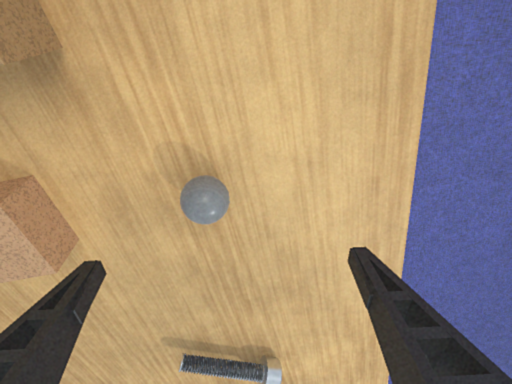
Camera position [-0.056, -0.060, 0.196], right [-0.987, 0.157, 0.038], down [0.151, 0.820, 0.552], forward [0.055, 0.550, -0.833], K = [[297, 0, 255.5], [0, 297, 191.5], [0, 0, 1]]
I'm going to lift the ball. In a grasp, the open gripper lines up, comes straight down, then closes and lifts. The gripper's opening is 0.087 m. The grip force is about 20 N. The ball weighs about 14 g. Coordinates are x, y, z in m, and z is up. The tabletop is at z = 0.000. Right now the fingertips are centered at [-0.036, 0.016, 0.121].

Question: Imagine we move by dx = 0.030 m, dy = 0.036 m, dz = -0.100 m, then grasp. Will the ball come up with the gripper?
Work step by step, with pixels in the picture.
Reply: Open fingertips: [141, 200] and [263, 194]
Their height above the table: 0.021 m
Way in: clear.
The fingers overlap it by 0.014 m from their tips.
Width at the pads: 0.033 m
Once gripped, the pads press on it about 10° from head-on.
Weight: about 14 g
Center of mass: [205, 199], 0.005 m horizontally from the middle of where it's gripped
The pads can hold that.
Answer: Yes

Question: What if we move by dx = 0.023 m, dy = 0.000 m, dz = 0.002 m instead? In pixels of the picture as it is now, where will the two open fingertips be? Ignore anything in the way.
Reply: [37, 280] and [284, 268]

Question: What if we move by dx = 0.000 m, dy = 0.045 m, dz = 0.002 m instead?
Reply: [148, 342] and [348, 331]

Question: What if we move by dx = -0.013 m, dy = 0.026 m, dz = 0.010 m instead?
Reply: [157, 329] and [389, 316]

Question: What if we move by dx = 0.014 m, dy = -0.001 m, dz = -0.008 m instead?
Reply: [75, 253] and [304, 241]

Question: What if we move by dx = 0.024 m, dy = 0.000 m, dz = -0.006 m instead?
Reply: [49, 263] and [280, 251]

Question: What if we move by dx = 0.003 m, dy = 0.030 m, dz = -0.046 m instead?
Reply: [157, 240] and [317, 232]

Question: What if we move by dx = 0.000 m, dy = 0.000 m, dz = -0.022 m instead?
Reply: [124, 226] and [332, 216]
